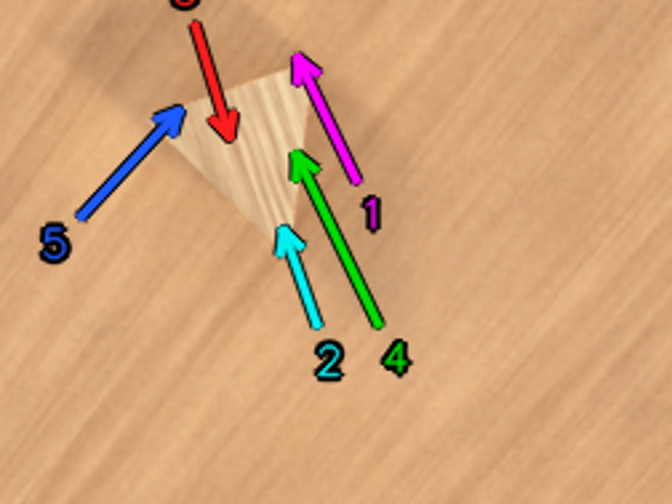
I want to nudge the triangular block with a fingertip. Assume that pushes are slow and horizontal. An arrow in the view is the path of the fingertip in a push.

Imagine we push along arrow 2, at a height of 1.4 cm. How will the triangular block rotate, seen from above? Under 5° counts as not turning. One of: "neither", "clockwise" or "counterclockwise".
neither
